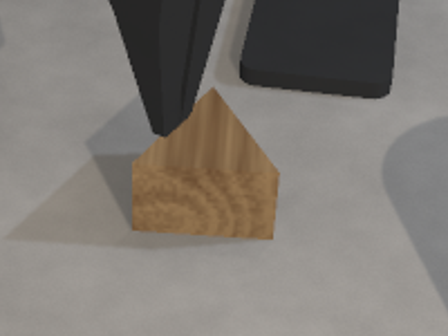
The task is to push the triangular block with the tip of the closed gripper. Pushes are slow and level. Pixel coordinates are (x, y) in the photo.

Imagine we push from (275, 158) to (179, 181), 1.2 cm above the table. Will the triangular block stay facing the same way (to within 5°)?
No
